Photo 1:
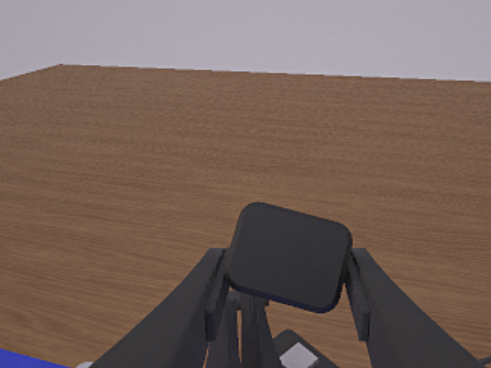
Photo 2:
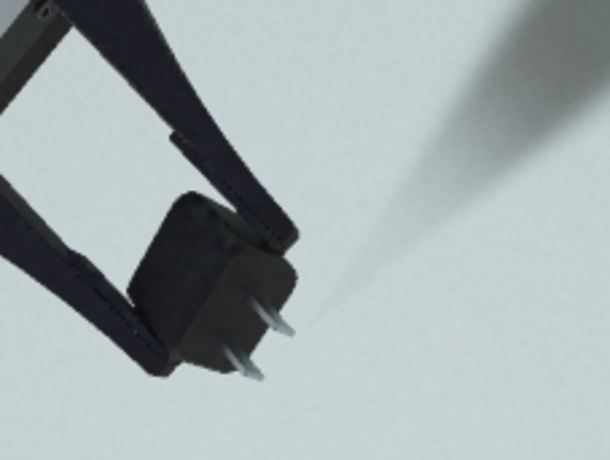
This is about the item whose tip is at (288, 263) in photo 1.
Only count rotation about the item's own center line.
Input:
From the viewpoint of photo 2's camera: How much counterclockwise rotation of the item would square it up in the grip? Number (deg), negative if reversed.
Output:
-15

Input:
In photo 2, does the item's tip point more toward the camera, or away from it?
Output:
Toward

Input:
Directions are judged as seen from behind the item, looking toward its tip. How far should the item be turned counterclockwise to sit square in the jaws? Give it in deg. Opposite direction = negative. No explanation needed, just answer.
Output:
+15

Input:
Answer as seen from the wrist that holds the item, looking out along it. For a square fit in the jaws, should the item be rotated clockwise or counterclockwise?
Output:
Counterclockwise

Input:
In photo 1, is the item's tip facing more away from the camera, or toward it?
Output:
Away
